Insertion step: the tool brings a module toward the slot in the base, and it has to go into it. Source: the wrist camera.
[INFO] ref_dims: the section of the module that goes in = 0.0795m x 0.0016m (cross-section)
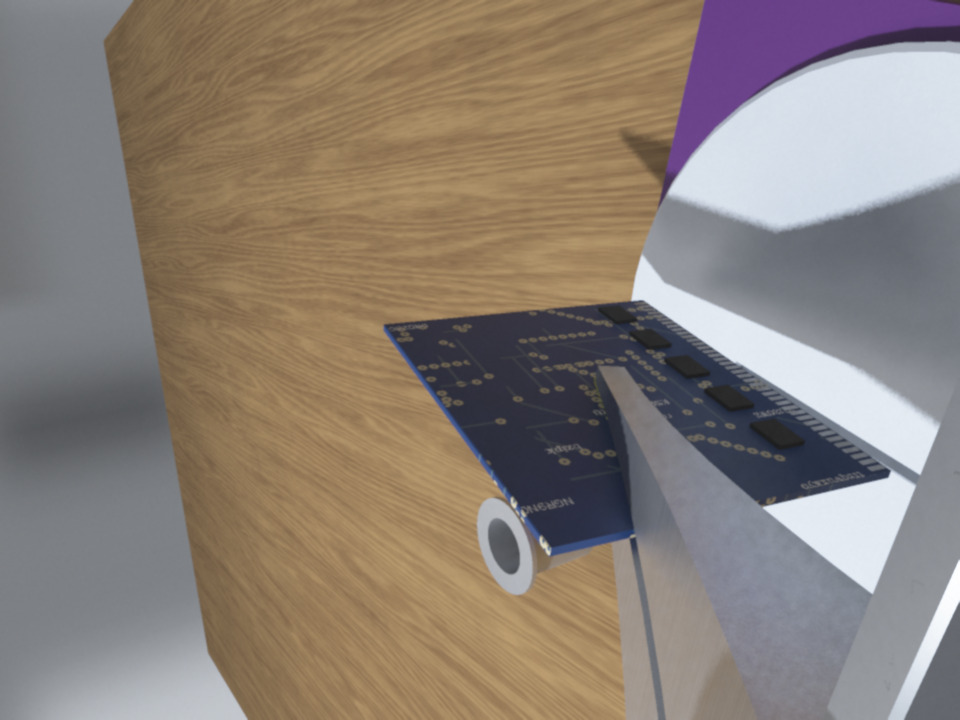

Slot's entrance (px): [874, 453]
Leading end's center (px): [744, 373]
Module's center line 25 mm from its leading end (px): [648, 387]
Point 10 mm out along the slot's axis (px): [845, 464]
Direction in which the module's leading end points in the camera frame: [0.91, -0.11, 0.40]
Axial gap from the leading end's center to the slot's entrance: 17.4 mm
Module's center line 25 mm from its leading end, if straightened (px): [660, 395]
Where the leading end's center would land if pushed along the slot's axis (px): [796, 359]
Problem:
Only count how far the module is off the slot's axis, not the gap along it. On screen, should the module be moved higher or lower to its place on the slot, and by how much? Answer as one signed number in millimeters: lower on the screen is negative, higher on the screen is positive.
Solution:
-24.7 mm
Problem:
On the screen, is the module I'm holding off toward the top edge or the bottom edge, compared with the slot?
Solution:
top
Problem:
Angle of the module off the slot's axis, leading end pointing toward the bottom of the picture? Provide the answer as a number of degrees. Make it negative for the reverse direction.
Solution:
6
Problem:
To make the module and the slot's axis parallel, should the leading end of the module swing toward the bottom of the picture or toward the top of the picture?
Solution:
Up
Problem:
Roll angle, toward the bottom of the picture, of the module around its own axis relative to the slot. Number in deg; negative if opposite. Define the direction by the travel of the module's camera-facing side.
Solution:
-3
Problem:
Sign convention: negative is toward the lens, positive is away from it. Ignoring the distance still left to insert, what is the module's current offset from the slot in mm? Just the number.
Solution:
9.7
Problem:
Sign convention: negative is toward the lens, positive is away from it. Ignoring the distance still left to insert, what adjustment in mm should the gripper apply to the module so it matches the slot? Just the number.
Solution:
-9.7
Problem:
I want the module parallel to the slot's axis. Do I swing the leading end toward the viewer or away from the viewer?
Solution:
Away
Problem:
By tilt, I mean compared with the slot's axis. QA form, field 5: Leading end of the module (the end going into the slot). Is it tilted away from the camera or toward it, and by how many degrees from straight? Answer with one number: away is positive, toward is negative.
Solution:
-6°
